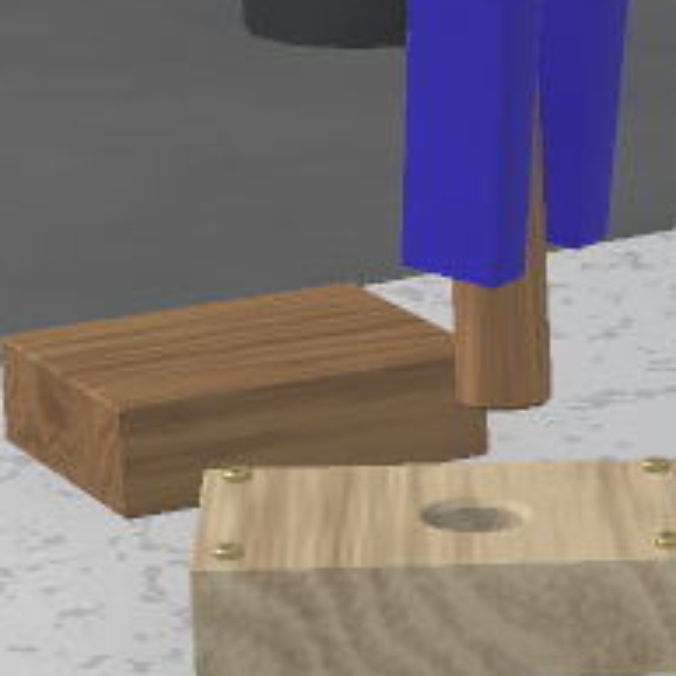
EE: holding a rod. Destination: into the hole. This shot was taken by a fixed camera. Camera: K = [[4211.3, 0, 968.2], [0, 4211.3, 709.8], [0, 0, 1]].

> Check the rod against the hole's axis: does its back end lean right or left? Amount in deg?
1.2 degrees left
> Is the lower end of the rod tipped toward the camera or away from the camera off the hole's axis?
Toward
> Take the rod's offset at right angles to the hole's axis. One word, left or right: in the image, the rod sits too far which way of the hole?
right
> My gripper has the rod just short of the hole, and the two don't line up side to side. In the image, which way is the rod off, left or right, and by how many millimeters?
Right, 5.0 mm
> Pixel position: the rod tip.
(505, 403)
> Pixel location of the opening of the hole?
(476, 514)
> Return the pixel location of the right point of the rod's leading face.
(546, 401)
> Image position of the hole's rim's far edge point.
(475, 499)
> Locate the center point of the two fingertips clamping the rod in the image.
(505, 250)
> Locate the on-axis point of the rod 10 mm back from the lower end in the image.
(502, 339)
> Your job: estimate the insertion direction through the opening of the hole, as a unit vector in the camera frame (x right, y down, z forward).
[-0.02, 0.93, 0.36]
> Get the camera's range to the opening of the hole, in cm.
66.0 cm
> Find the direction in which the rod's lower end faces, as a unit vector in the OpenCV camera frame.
[0.02, 0.96, 0.27]
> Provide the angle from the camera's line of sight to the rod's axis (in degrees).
78.4
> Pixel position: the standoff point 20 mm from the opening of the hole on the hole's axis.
(472, 390)
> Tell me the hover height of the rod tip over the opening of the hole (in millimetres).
17.9
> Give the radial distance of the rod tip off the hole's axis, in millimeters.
5.0
